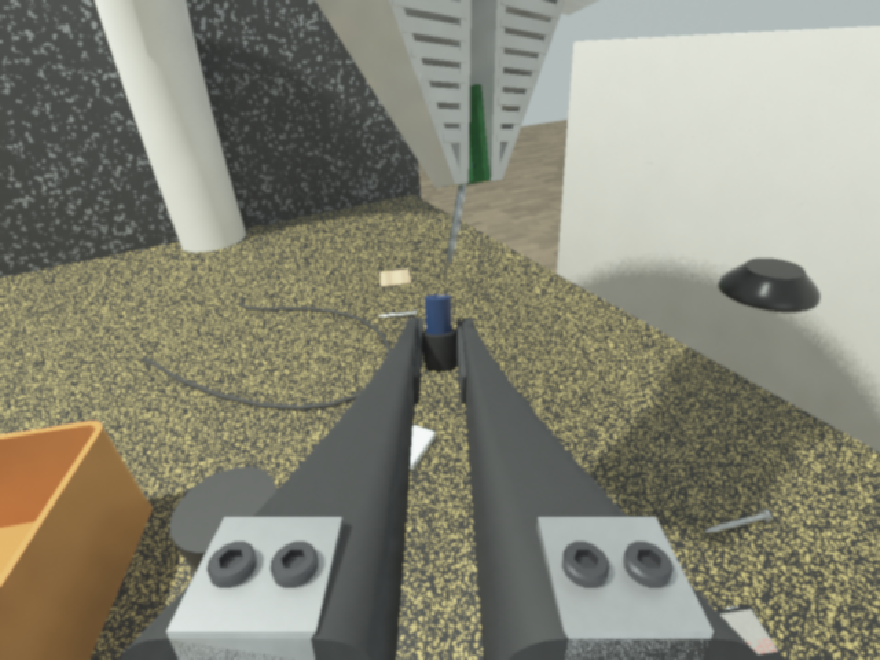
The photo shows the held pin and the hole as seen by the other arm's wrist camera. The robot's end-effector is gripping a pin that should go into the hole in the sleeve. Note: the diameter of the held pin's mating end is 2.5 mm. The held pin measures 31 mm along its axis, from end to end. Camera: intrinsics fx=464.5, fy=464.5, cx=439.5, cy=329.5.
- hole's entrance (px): (437, 297)
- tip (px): (448, 267)
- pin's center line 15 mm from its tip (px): (456, 218)
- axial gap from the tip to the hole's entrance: 10.1 mm
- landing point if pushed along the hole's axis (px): (449, 299)
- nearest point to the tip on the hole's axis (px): (436, 266)
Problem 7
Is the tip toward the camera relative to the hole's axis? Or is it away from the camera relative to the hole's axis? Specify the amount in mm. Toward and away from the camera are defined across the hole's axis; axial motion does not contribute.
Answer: Can't tell exactly from this view: somewhere between 12.0 mm toward and 1.0 mm toward. A closer look or another angle would help.
